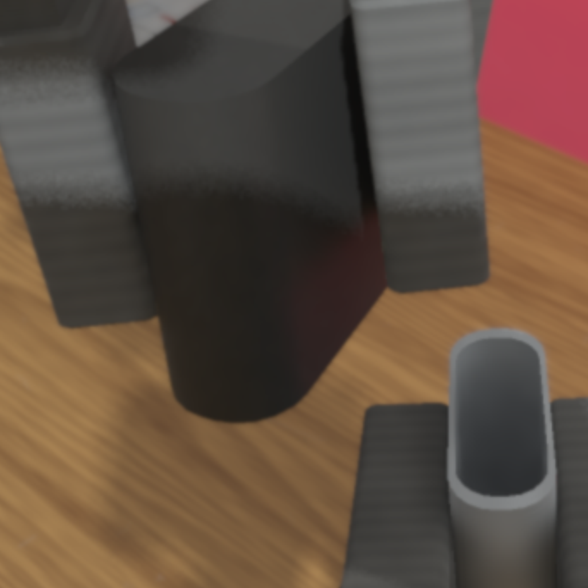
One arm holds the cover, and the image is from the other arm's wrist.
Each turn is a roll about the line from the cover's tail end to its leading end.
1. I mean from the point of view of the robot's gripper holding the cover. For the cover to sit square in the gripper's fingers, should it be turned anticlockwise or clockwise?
anticlockwise

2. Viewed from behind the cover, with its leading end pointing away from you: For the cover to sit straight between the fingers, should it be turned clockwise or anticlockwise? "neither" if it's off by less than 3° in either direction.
anticlockwise

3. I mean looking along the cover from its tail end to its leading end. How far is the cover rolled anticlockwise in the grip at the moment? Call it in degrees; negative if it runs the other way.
-26
